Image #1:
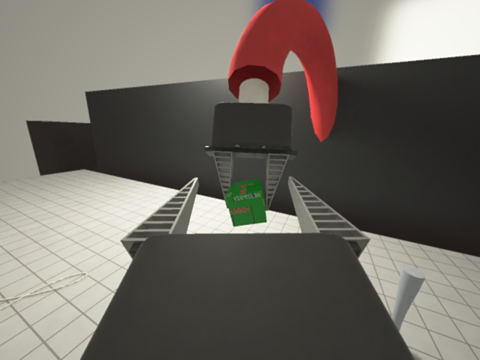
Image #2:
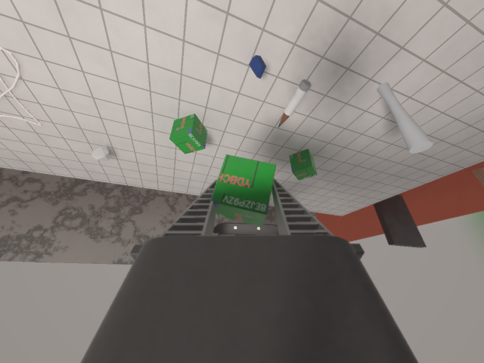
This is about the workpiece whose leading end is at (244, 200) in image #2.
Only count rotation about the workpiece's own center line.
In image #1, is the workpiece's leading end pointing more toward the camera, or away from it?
Toward
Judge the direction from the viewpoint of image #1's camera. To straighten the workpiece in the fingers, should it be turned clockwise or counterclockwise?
Clockwise
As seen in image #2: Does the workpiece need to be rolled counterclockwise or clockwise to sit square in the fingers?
Counterclockwise
